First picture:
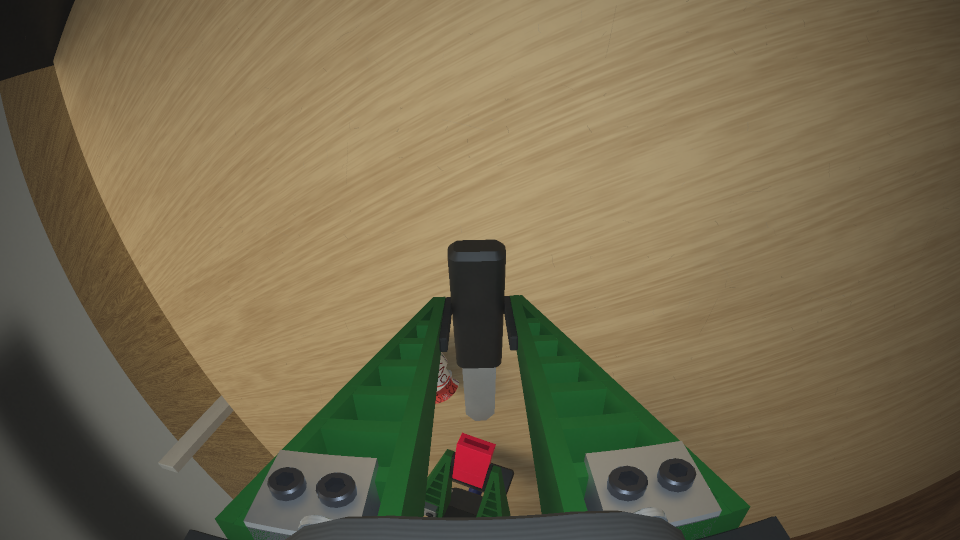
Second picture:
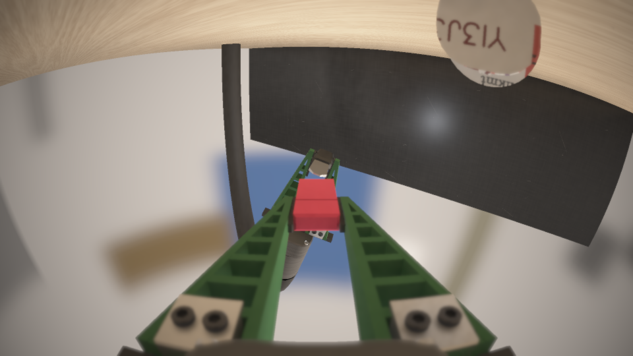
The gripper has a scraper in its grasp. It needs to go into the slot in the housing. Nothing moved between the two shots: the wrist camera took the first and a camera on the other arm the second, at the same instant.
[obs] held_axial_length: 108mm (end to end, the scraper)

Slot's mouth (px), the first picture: [476, 444]
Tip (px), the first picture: [480, 419]
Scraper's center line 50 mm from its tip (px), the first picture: [479, 360]
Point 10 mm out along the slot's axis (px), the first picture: [478, 435]
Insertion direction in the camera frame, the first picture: [-0.10, 0.79, 0.60]
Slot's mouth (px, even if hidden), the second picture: [316, 185]
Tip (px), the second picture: [316, 174]
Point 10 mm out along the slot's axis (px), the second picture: [316, 180]
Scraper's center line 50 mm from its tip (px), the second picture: [321, 163]
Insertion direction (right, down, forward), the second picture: [0.00, 0.32, -0.95]
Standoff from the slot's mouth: 29.9 mm
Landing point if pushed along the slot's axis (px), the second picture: [316, 189]
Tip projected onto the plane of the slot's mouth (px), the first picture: [474, 447]

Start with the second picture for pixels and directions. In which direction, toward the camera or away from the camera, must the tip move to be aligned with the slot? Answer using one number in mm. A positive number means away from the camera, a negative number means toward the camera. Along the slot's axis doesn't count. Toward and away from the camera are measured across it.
-2.7

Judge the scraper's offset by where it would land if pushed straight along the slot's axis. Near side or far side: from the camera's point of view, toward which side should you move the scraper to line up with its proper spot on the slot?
Near side

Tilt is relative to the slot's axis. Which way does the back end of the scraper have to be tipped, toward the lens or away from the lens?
Toward the lens

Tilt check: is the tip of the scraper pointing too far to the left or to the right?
left

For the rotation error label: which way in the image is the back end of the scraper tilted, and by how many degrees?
Right, 5°

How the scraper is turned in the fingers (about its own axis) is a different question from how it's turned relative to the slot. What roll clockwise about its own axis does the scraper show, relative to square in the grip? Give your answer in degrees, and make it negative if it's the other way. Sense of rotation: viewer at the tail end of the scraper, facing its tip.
0

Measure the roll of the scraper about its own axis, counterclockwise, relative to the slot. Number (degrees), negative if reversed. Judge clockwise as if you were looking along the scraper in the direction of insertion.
+20

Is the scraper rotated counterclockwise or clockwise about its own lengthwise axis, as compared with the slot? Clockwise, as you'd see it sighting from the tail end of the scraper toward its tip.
Counterclockwise
